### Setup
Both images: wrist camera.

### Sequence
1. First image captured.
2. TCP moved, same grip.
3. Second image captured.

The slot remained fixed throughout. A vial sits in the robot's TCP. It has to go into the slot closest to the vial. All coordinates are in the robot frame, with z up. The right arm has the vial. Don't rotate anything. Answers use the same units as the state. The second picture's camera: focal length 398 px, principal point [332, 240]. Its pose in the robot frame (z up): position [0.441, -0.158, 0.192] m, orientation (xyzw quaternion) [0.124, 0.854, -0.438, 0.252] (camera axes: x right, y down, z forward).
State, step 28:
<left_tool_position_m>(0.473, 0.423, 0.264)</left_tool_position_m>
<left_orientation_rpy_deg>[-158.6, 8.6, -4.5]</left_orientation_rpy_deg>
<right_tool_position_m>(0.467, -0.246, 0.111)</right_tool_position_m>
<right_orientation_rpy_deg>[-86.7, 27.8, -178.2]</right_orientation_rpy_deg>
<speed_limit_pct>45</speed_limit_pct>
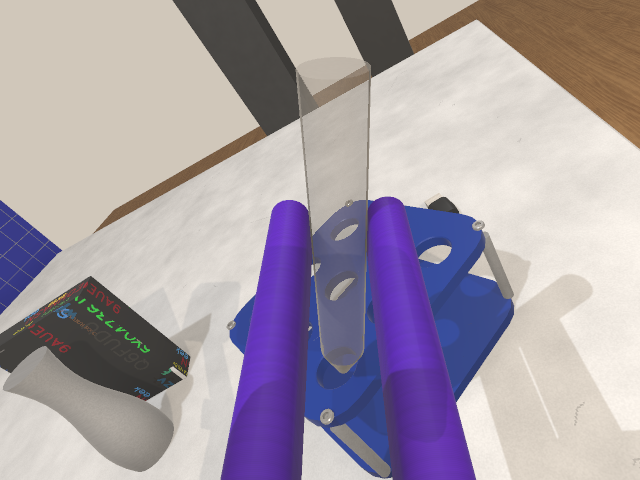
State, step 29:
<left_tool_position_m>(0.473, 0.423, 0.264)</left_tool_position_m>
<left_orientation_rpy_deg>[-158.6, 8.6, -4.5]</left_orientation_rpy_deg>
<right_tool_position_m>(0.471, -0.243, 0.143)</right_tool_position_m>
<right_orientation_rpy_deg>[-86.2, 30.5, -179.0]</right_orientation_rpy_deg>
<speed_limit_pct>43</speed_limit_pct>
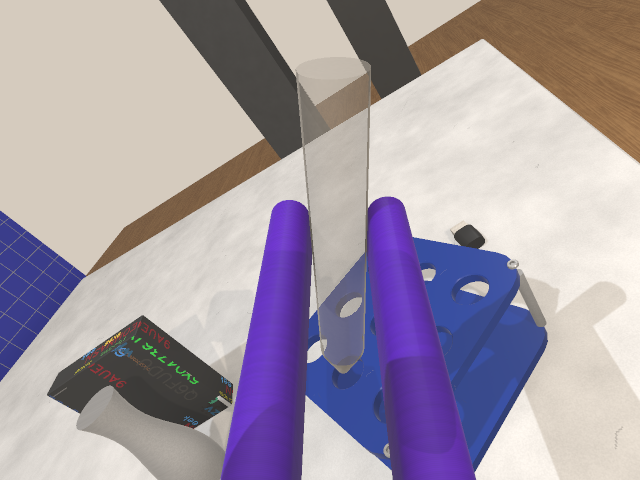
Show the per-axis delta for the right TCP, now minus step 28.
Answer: (0.004, 0.003, 0.032)
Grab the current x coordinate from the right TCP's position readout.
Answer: 0.471
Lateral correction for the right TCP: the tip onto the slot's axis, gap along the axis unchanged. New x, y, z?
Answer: (0.472, -0.252, 0.143)
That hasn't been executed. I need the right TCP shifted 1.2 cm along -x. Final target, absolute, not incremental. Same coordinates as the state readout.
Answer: (0.459, -0.243, 0.143)
